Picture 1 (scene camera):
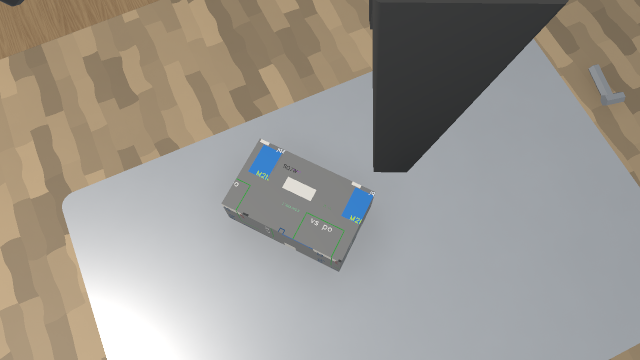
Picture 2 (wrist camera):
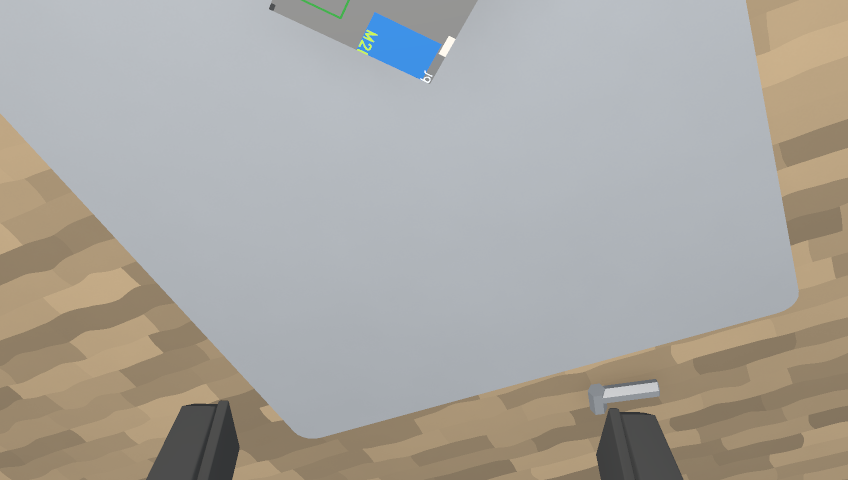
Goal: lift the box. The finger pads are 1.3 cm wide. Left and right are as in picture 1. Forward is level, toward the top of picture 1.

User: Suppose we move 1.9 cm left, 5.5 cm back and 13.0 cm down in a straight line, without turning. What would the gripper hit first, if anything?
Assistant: Nothing
